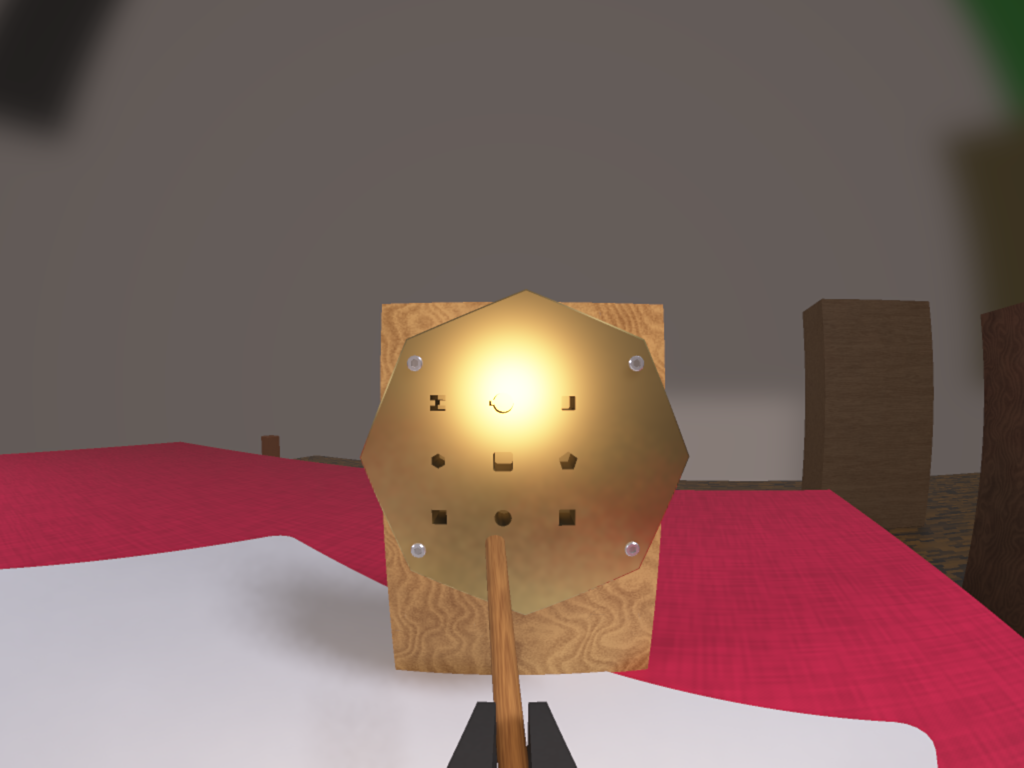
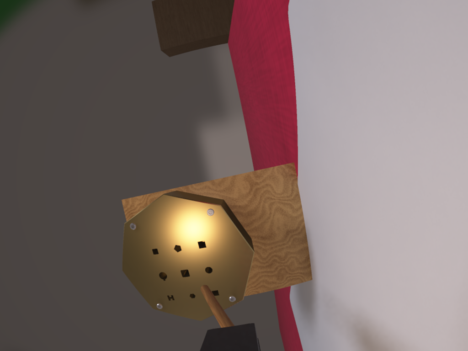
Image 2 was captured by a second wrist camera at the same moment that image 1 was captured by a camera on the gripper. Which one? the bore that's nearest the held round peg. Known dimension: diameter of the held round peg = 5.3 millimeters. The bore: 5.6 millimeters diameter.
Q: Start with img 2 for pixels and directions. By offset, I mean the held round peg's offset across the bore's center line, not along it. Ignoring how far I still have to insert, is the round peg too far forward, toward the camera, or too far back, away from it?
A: It's too far back.
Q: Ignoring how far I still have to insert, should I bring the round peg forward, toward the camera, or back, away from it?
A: I should bring it forward.
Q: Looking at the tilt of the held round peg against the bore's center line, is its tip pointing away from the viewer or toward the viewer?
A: Away
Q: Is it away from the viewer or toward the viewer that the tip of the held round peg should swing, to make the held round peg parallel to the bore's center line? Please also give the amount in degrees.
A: Toward, 14°
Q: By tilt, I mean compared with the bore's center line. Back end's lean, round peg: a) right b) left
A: a
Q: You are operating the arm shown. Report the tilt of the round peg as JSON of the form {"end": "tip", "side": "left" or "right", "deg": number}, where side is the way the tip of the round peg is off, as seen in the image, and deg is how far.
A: {"end": "tip", "side": "left", "deg": 16}
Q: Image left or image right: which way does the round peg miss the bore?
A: Image right
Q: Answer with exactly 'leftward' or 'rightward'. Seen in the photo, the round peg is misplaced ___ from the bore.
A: rightward
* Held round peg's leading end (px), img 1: (494, 542)
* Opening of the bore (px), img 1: (503, 518)
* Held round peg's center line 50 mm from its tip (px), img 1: (507, 700)
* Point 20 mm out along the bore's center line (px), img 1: (501, 537)
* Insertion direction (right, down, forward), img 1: [0.00, 0.01, 1.00]
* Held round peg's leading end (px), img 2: (204, 288)
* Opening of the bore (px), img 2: (208, 270)
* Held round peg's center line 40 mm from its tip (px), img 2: (221, 317)
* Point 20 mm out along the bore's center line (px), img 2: (205, 282)
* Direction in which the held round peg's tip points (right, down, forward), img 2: [-0.32, 0.15, 0.94]
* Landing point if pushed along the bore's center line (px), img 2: (209, 272)
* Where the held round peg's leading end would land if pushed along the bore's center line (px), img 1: (497, 518)
